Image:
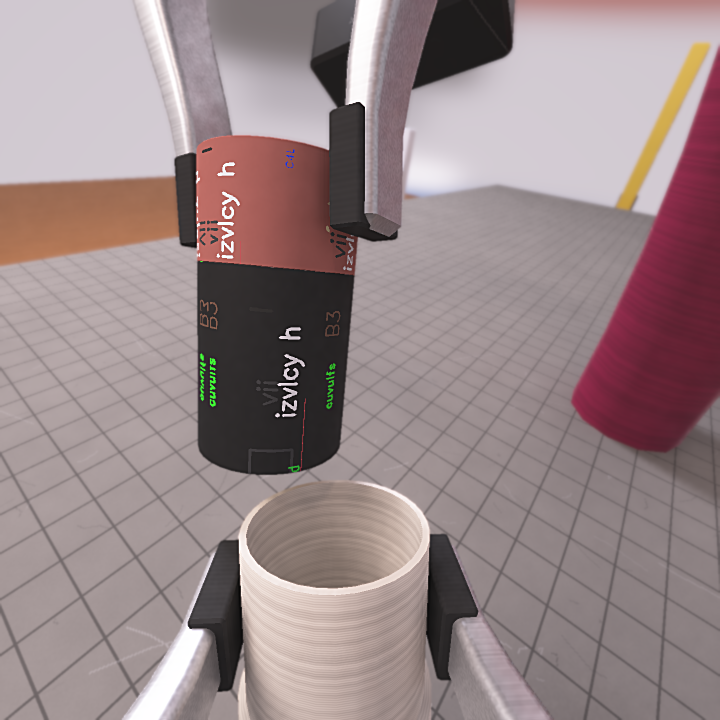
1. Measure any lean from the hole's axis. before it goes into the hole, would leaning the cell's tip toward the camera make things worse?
no

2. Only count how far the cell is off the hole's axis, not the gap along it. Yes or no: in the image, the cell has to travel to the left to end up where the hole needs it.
No

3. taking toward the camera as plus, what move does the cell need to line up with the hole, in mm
+19.1 mm

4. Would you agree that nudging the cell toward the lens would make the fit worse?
No

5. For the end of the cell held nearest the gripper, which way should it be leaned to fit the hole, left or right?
left

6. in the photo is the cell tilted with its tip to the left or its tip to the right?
left
